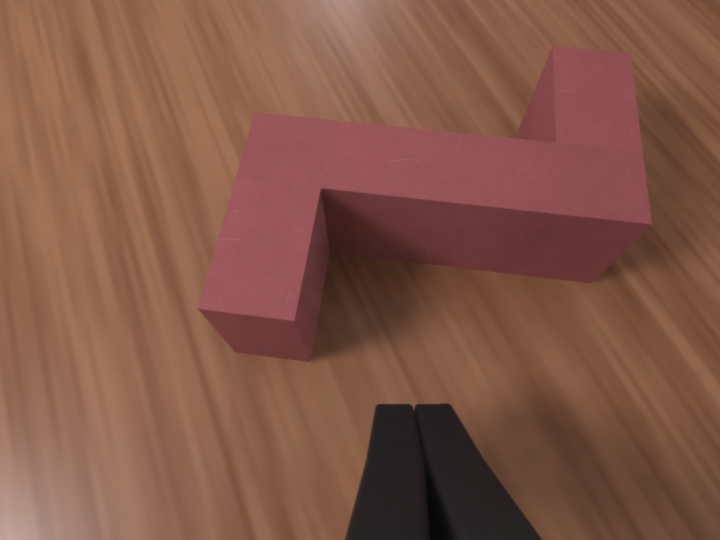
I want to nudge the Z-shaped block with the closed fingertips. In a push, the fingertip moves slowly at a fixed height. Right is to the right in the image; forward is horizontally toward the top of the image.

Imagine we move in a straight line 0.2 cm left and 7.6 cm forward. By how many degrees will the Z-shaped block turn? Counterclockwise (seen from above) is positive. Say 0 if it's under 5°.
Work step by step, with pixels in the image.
The push goes from (413, 454) to (391, 152).
In the image, it goes mostly up.
The center of mass is at (432, 202). Projected to the push's height, it's at (435, 188).
The push's line passes left of the center of mass.
Pushing up, left of the center of mass, turns it clockwise.
Answer: -19
